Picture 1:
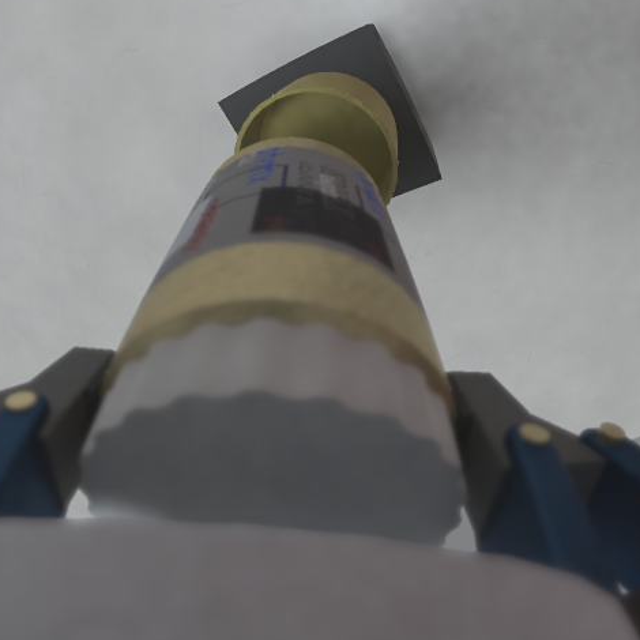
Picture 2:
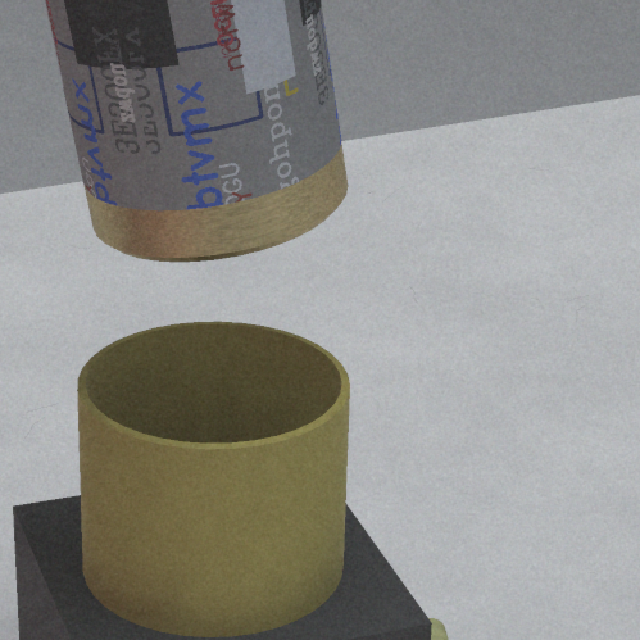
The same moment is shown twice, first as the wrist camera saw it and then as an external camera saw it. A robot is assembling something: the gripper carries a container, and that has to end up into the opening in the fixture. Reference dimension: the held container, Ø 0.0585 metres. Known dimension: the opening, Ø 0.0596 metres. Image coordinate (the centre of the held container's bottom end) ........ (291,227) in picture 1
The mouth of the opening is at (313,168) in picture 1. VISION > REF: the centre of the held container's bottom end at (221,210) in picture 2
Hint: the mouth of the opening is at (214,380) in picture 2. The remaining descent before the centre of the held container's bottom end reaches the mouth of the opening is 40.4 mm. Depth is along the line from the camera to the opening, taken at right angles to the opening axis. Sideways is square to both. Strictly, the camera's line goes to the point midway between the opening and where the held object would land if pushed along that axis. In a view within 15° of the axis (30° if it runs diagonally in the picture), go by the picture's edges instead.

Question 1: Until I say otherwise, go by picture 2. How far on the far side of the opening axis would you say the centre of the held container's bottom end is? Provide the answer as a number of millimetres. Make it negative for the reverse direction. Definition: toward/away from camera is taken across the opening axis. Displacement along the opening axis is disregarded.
+6.0
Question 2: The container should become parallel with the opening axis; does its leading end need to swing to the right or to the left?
Left
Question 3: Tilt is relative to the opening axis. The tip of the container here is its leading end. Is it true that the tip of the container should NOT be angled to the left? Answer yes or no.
no
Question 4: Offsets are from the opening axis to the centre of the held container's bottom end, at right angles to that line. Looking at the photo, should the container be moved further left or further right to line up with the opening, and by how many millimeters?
Further left, 1.6 mm
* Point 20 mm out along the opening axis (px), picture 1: (304,186)
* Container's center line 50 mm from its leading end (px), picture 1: (284,322)
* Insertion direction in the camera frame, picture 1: [0.21, -0.60, 0.77]
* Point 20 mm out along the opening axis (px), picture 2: (214,303)
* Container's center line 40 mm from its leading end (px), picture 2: (191,42)
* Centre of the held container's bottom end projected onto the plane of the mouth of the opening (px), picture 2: (221,368)
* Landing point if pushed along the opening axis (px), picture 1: (312,183)
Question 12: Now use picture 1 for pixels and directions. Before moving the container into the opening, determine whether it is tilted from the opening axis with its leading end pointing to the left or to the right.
Left
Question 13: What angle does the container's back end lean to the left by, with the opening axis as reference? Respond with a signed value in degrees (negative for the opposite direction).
-8
